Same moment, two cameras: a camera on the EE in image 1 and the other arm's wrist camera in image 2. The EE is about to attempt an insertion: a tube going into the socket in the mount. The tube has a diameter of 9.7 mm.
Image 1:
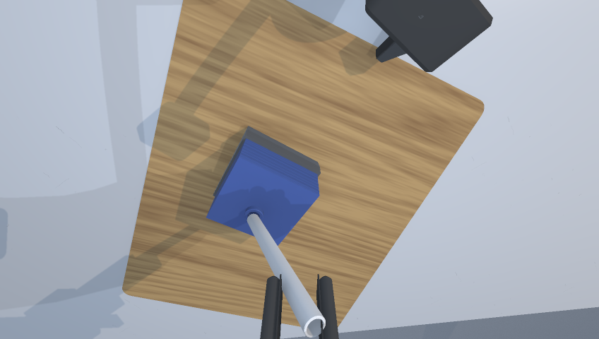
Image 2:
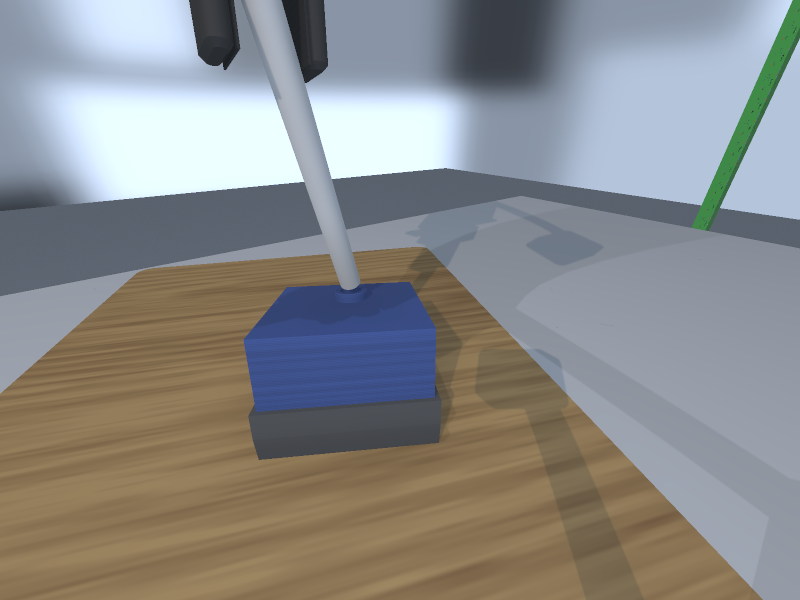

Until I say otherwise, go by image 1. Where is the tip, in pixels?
(253, 219)
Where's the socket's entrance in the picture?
(253, 216)
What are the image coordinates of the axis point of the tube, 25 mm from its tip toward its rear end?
(260, 232)
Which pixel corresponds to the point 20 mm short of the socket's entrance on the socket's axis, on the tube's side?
(249, 235)
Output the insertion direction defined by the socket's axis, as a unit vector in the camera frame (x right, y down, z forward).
[0.00, -0.55, 0.83]
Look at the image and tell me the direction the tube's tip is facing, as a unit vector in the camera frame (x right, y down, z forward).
[-0.38, -0.20, 0.90]
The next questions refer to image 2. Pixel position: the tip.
(350, 282)
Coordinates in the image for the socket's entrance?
(350, 289)
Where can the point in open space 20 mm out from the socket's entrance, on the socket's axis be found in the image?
(348, 248)
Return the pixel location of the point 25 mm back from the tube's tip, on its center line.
(337, 241)
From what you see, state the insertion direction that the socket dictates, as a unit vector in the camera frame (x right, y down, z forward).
[0.02, 0.96, 0.30]
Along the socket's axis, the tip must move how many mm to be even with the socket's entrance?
3.7 mm
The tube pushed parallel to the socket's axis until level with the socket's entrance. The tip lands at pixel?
(350, 289)
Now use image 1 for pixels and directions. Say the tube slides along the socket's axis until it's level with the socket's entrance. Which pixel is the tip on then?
(253, 216)
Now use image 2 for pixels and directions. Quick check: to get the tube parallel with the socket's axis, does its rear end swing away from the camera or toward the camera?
Away
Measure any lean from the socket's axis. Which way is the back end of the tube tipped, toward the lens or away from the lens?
Toward the lens
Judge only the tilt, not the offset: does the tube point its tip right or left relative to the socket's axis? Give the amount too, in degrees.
Right, 10°
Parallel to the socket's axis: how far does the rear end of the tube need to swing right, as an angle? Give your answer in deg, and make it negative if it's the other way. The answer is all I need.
+10
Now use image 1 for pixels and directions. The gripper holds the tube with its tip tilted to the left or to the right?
The tip is tilted to the left.
